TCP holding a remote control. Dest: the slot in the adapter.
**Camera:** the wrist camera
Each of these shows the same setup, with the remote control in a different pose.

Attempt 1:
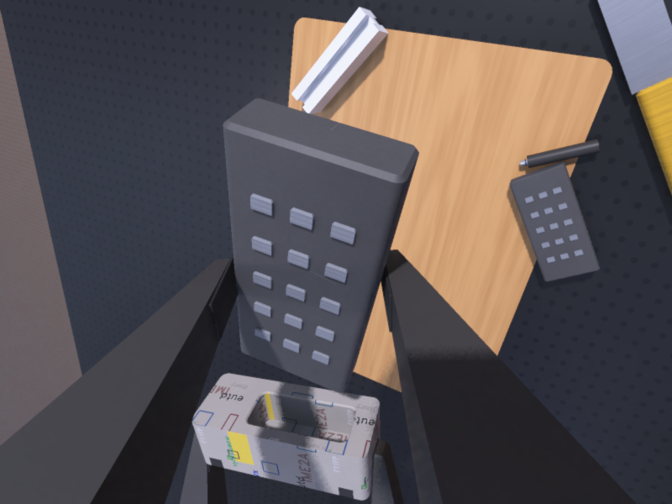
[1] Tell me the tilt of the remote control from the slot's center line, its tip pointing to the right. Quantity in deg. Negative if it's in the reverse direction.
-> -7.3
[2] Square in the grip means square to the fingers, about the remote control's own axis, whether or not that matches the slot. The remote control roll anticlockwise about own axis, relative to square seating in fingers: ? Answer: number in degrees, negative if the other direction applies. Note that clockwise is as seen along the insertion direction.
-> -21.9
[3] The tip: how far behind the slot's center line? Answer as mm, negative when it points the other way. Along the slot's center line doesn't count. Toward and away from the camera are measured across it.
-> 1
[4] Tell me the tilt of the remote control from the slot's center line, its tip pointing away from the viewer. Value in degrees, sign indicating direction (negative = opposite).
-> 18.5
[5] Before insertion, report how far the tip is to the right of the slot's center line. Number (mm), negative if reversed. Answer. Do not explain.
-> 2
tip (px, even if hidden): (298, 356)
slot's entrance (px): (301, 415)
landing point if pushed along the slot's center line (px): (306, 412)
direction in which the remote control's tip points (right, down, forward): [-0.13, 0.69, 0.71]
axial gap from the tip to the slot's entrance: 27 mm

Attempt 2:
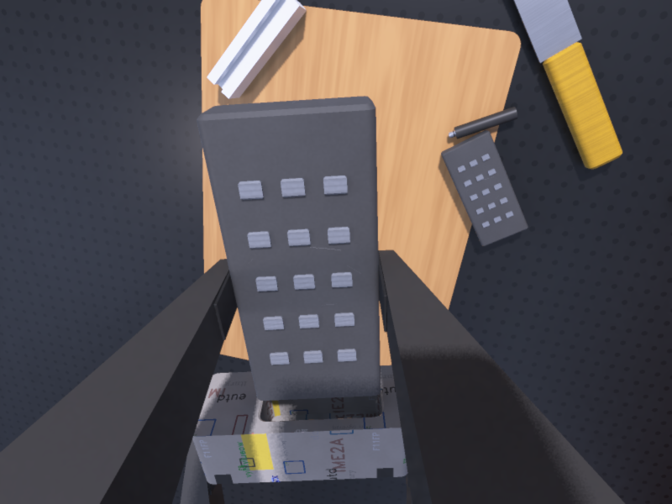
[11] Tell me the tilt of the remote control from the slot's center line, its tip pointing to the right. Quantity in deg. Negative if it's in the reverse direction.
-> 0.0
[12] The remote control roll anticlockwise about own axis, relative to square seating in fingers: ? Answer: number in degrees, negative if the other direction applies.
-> 0.0
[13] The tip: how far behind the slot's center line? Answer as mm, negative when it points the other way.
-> 0
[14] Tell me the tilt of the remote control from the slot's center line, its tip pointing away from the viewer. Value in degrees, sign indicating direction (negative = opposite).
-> 0.0
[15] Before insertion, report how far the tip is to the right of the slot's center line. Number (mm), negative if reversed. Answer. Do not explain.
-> 0
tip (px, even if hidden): (319, 383)
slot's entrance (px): (321, 398)
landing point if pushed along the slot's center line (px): (321, 398)
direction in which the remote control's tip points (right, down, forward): [0.06, 0.87, 0.48]
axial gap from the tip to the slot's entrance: 7 mm

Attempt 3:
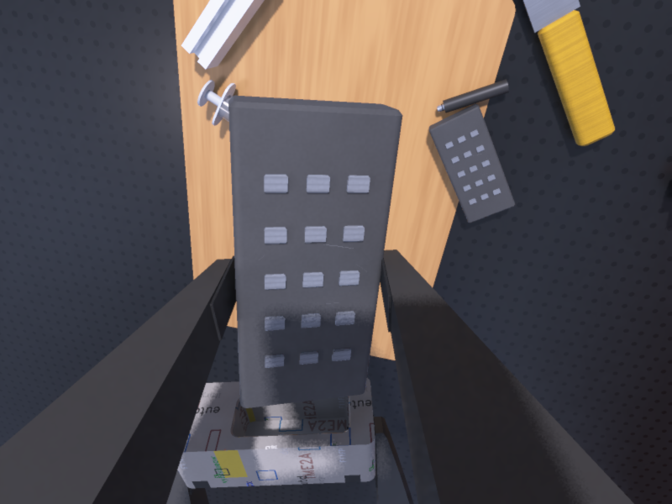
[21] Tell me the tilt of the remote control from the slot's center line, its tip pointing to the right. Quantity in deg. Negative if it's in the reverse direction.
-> -9.9
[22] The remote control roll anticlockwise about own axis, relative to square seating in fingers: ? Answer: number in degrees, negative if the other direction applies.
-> 13.5
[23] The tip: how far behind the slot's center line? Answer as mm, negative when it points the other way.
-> -3
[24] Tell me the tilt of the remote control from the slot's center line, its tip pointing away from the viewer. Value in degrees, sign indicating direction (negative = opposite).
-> -7.7
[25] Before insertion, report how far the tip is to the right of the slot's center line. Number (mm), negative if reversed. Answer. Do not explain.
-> 5
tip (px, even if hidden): (302, 386)
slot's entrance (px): (291, 412)
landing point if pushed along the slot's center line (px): (307, 416)
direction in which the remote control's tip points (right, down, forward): [-0.08, 0.89, 0.44]
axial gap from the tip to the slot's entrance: 15 mm

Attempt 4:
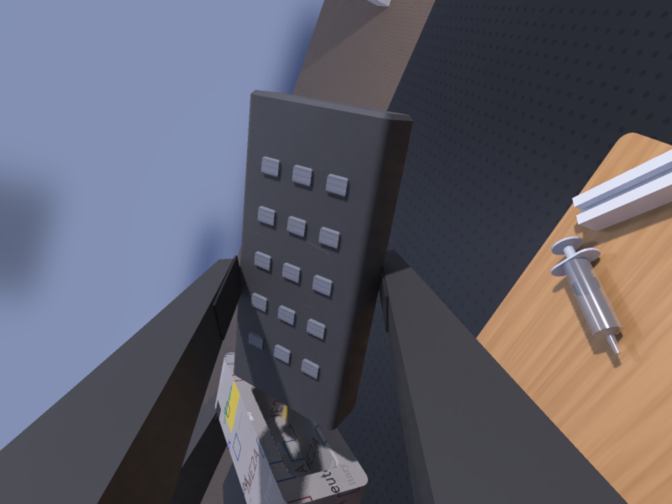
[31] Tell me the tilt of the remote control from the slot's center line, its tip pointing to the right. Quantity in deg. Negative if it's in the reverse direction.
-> 5.7
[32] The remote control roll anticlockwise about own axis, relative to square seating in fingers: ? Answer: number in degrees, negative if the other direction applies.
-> -31.2
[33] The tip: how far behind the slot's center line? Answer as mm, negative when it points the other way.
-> -2
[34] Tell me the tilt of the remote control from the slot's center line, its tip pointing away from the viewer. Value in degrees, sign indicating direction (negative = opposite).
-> 3.4
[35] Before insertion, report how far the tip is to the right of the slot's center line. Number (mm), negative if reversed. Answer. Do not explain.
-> -2
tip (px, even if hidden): (292, 390)
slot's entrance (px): (291, 422)
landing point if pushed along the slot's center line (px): (283, 424)
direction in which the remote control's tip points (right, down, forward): [-0.15, 0.91, 0.38]
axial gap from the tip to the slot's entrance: 13 mm

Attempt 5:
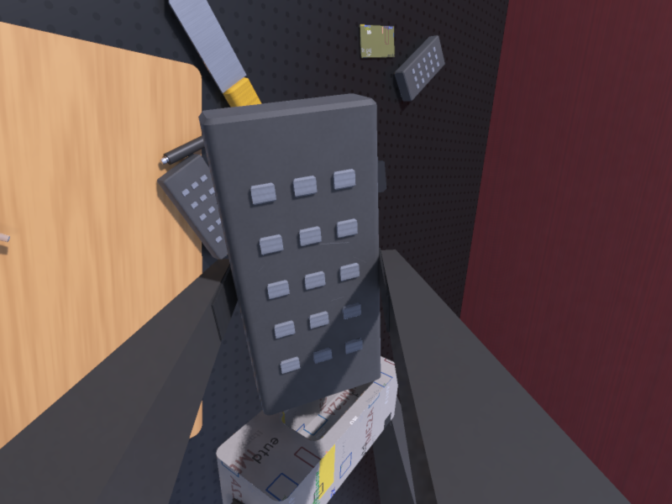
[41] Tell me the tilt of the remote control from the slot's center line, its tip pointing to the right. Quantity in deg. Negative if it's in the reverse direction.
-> 5.4
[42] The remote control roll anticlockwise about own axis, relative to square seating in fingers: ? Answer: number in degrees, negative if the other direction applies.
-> 20.8
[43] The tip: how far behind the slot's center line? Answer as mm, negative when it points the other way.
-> -6
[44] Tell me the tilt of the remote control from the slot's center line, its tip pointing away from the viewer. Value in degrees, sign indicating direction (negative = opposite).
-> 3.3
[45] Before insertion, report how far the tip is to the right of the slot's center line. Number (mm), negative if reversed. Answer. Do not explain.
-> -5
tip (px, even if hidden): (319, 383)
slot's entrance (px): (333, 393)
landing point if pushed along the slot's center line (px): (319, 407)
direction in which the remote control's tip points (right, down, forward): [0.06, 0.87, 0.48]
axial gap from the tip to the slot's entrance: 10 mm

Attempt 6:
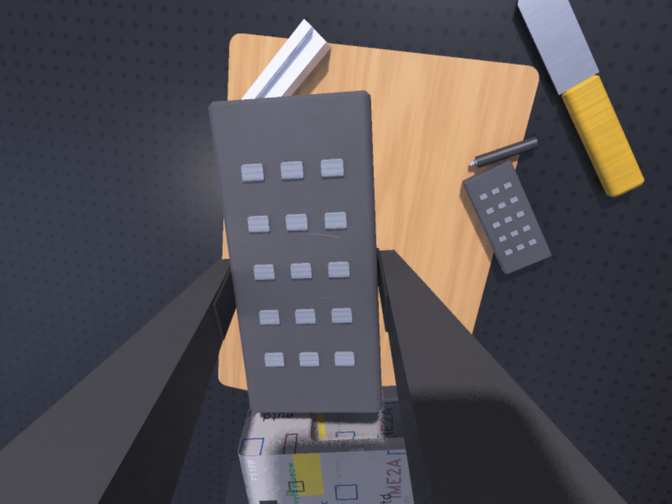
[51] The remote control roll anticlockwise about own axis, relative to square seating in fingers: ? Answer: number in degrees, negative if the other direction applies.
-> -4.1
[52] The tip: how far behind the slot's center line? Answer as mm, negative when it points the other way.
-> -1
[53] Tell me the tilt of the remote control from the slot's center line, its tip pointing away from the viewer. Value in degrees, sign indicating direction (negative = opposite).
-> -7.4
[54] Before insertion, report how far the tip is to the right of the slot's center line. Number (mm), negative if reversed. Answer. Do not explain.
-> -16
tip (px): (318, 399)
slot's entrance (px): (373, 417)
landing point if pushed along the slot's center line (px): (320, 423)
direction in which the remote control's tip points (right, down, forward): [0.06, 0.96, 0.28]
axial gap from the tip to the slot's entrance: 9 mm

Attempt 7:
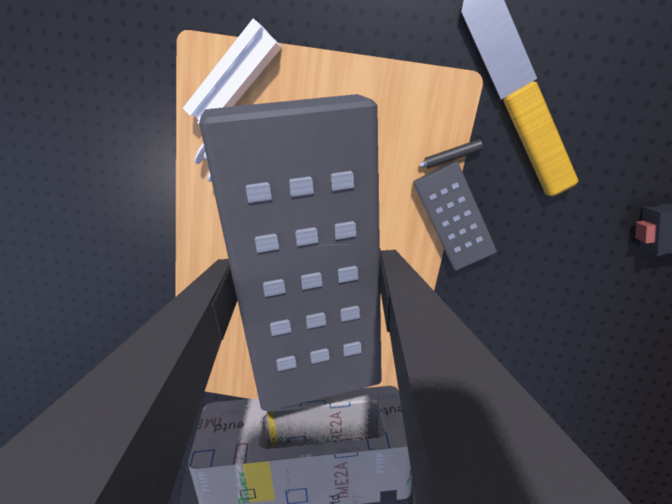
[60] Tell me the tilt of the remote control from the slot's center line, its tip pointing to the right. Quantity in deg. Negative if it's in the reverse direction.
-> 1.5
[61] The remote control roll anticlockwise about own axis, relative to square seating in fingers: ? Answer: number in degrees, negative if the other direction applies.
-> 14.2
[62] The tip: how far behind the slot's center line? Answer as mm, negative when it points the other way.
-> 4
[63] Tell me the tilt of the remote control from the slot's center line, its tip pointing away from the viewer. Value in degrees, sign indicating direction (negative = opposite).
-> 3.8
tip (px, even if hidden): (319, 383)
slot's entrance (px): (322, 422)
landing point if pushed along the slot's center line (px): (321, 413)
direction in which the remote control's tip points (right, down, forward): [0.06, 0.87, 0.48]
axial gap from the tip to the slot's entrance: 13 mm

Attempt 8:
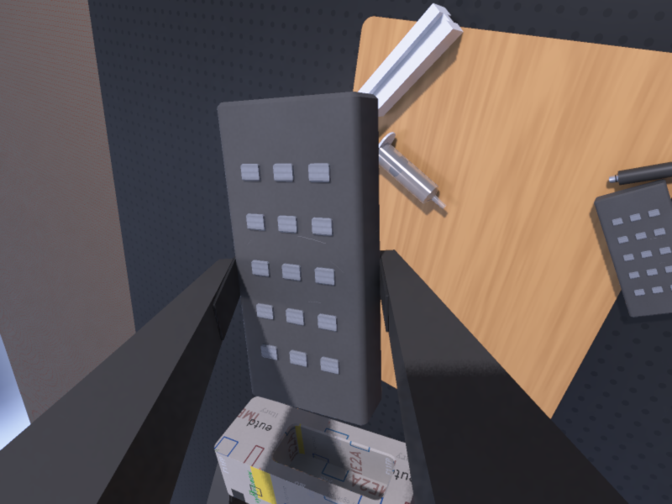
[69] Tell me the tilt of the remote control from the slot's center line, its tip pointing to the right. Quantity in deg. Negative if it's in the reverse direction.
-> -2.6
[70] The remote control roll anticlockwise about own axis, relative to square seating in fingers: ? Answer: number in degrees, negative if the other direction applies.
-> -24.7
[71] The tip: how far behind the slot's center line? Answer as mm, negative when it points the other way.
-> 1
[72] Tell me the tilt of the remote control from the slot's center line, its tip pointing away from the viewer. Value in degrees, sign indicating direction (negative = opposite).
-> -9.9
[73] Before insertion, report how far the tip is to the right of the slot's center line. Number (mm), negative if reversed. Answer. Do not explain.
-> -3
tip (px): (315, 397)
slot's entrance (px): (332, 457)
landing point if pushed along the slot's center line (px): (323, 455)
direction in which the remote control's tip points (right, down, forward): [0.04, 0.95, 0.31]
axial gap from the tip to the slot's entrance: 25 mm
